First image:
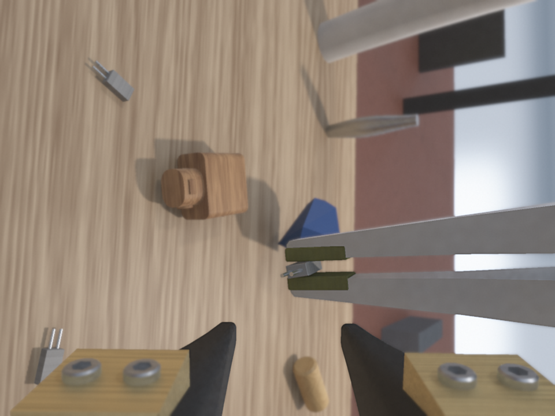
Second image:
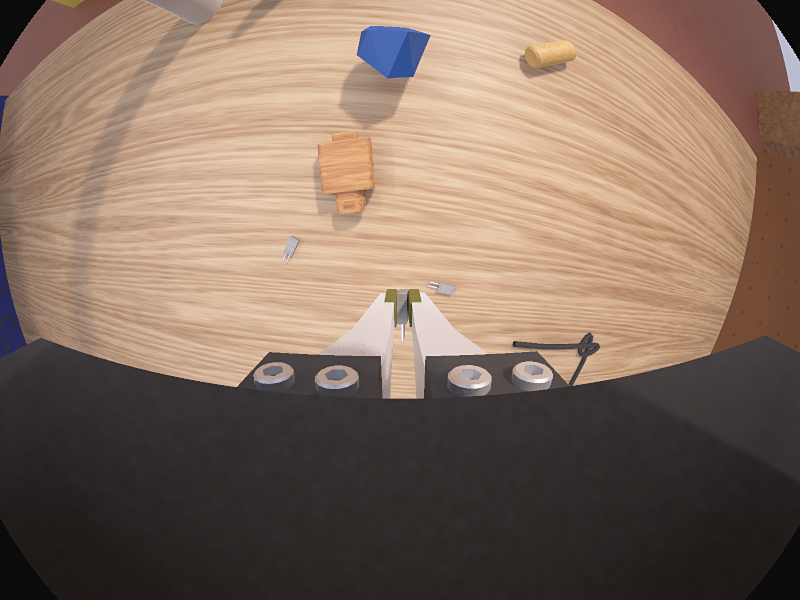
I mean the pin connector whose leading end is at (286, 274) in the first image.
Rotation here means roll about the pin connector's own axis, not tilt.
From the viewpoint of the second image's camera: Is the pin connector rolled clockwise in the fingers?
yes
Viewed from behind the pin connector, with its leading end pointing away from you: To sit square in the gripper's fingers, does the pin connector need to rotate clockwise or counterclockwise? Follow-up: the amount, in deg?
8° counterclockwise
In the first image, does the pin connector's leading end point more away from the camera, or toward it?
toward
